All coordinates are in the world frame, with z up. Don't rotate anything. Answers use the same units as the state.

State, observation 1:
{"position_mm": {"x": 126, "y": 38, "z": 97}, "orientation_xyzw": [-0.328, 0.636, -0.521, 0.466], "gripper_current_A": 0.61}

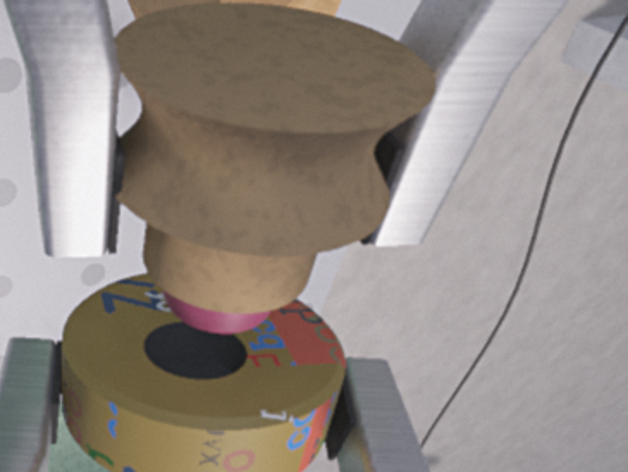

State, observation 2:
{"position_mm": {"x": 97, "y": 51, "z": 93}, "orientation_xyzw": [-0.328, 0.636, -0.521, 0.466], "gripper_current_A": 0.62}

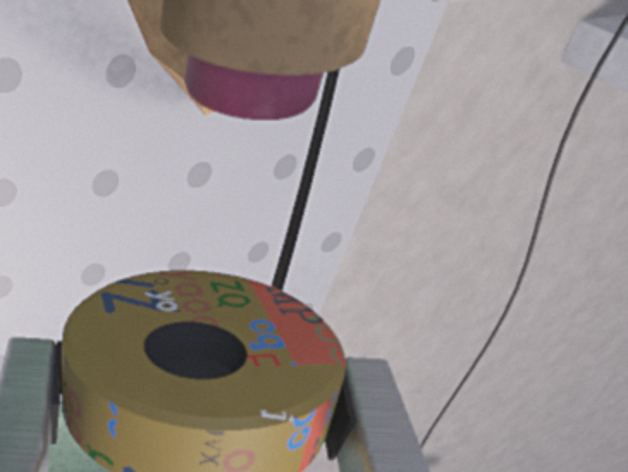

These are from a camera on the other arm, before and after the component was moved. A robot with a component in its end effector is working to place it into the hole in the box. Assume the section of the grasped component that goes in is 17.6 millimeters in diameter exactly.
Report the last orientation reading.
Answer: [-0.328, 0.636, -0.521, 0.466]
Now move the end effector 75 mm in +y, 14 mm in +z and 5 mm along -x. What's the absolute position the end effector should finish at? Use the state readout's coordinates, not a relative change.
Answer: {"x": 92, "y": 126, "z": 107}
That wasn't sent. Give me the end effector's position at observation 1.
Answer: {"x": 126, "y": 38, "z": 97}
